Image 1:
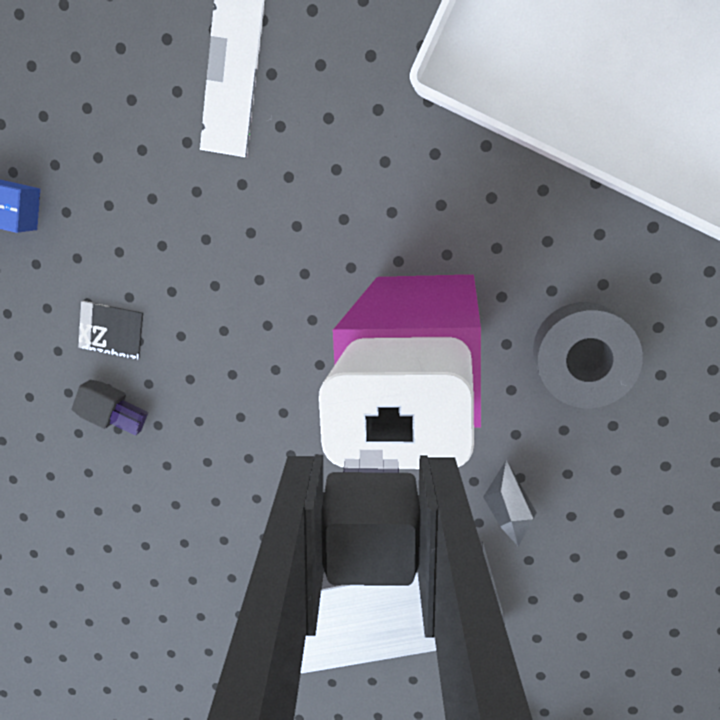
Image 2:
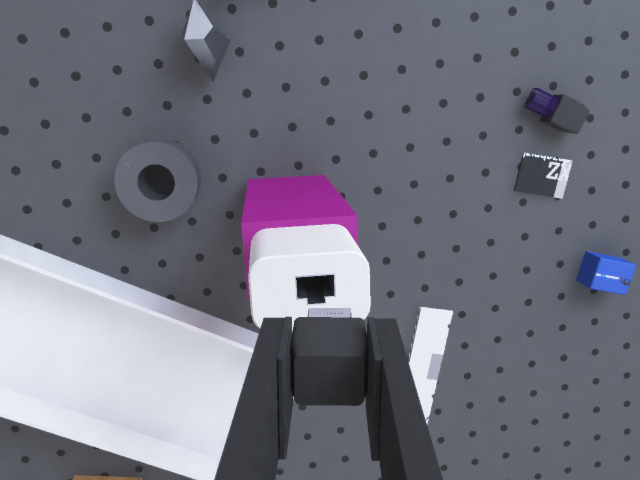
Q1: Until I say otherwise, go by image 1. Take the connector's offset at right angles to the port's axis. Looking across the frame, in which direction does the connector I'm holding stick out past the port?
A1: To the left.
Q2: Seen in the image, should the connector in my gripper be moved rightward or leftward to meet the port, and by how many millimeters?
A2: Rightward, 1 mm
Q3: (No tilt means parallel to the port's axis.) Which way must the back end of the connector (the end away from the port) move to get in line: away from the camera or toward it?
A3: Away from the camera
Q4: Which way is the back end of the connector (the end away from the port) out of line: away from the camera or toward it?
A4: Toward it
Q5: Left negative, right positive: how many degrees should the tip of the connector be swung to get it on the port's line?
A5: 7°
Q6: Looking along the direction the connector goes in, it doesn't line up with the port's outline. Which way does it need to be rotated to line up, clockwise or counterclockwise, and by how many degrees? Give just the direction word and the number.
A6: counterclockwise 3
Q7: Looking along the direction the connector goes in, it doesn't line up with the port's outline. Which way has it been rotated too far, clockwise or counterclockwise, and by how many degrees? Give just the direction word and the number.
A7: clockwise 3
